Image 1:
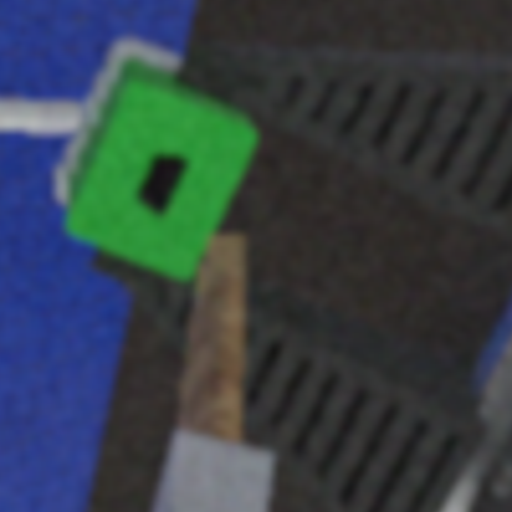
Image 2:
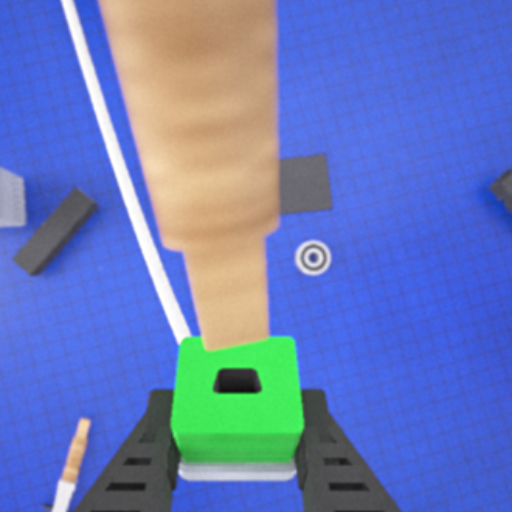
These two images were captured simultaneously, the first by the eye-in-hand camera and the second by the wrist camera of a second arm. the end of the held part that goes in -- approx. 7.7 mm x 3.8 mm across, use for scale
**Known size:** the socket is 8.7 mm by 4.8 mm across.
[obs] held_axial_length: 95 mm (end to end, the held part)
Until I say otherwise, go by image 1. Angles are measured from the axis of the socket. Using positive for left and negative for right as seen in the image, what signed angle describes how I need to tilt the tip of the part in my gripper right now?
7.8°

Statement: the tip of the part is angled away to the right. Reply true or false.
true

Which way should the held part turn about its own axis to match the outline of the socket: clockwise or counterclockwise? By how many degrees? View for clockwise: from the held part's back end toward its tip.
Clockwise, 10.8 degrees

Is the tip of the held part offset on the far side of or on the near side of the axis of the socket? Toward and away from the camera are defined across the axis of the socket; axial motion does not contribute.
Far side

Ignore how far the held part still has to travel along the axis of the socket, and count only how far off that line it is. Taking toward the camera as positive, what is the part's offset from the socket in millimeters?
-3.6 mm

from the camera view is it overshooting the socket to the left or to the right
to the right

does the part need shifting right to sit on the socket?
no
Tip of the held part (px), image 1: (219, 264)
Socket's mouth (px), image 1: (161, 182)
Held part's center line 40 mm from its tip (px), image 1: (208, 443)
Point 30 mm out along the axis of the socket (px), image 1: (180, 261)
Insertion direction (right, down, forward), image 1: [-0.07, -0.27, 0.96]
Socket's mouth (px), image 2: (237, 380)
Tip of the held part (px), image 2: (235, 333)
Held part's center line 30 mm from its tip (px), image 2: (200, 73)
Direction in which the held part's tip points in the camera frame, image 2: [0.08, 0.75, 0.66]
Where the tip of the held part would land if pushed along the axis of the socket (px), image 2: (235, 410)
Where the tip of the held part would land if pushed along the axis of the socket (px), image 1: (198, 200)
